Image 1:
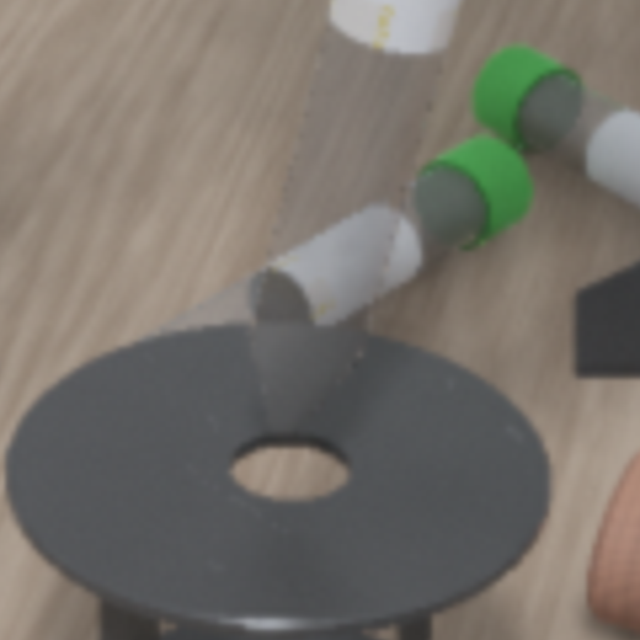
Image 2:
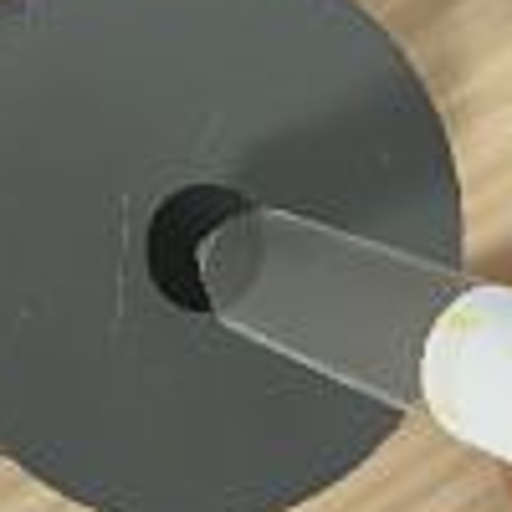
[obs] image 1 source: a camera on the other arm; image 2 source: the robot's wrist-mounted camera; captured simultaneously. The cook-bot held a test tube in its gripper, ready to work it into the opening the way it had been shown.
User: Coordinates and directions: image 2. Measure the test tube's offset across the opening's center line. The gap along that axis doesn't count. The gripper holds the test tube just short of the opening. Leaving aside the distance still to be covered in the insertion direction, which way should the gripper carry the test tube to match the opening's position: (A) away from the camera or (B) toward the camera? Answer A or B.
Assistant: A
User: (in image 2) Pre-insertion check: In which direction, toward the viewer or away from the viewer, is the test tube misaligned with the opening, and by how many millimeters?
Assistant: Toward the viewer, 1 mm
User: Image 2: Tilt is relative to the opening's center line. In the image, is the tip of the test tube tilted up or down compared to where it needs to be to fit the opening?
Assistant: up
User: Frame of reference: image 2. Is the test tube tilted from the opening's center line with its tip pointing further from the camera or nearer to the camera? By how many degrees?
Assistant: 9° nearer
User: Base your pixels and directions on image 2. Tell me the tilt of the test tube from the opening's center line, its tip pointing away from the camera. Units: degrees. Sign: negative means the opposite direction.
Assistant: -9
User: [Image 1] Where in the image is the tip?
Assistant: [283, 426]
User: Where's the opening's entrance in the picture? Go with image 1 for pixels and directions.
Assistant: [290, 465]
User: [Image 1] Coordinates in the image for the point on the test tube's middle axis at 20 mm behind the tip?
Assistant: [329, 251]
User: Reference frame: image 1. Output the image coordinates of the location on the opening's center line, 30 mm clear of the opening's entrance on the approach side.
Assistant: [298, 197]
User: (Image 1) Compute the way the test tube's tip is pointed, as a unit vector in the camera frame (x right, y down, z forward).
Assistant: [-0.14, 0.83, 0.54]
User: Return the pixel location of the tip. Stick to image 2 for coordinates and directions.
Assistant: [210, 251]
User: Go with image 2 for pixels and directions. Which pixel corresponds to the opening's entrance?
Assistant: [206, 248]
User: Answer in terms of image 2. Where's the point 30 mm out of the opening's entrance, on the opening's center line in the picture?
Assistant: [330, 262]
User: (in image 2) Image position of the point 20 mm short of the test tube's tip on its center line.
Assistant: [321, 296]
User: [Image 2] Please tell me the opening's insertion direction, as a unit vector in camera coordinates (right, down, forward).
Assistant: [-0.28, 0.15, 0.95]
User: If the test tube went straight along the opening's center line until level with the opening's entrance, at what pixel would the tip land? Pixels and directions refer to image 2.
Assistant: [192, 249]
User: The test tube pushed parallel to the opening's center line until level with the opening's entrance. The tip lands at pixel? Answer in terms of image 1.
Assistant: [281, 471]
